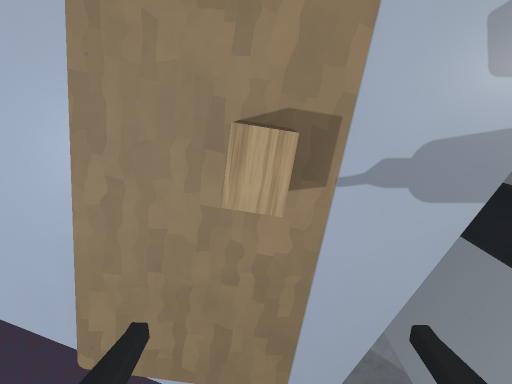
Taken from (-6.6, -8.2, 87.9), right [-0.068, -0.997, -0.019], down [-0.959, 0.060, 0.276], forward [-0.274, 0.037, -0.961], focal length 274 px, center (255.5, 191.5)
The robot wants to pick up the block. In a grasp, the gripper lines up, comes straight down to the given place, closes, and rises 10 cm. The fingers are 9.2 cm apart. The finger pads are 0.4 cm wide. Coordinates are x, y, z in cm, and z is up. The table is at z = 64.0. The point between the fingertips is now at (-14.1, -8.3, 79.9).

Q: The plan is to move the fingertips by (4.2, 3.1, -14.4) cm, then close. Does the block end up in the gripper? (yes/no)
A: no

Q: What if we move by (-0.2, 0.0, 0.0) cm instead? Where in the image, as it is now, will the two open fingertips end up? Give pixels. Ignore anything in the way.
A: (150, 335) and (409, 337)

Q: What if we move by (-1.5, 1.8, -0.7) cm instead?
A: (117, 347) and (349, 350)
